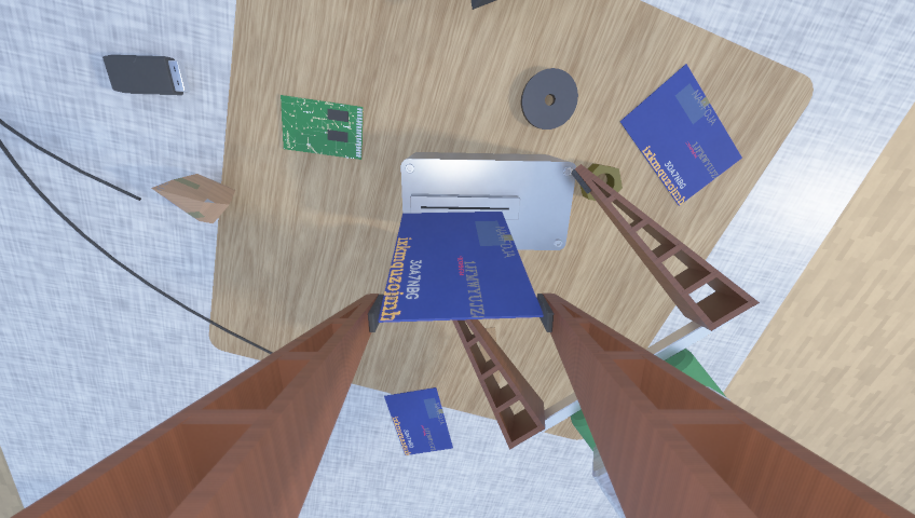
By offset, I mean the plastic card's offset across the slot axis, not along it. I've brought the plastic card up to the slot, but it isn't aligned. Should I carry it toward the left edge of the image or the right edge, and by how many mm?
The right edge, 7.5 mm
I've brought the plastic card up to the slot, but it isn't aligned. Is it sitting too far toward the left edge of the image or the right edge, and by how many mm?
The left edge, 7.5 mm
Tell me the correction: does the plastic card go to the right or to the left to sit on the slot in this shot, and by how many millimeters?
To the right, 7.5 millimeters
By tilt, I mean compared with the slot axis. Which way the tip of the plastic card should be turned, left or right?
It should be turned to the right.
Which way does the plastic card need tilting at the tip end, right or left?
Right
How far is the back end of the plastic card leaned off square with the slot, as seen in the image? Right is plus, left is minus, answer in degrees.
2°
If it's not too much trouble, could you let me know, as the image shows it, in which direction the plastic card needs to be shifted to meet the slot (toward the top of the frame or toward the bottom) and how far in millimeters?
Toward the bottom of the frame, 3.0 mm
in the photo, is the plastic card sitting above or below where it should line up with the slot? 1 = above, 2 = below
1
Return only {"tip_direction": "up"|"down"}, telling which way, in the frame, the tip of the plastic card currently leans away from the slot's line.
{"tip_direction": "up"}
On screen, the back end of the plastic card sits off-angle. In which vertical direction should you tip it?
Up
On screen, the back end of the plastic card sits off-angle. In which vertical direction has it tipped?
Down
